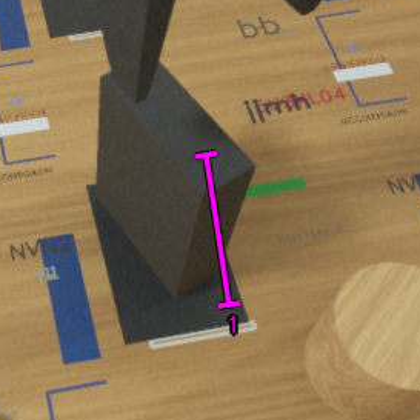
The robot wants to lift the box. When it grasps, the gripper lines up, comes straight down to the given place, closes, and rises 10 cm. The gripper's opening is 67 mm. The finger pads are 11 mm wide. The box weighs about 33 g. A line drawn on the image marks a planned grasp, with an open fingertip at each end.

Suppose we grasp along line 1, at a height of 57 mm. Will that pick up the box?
No
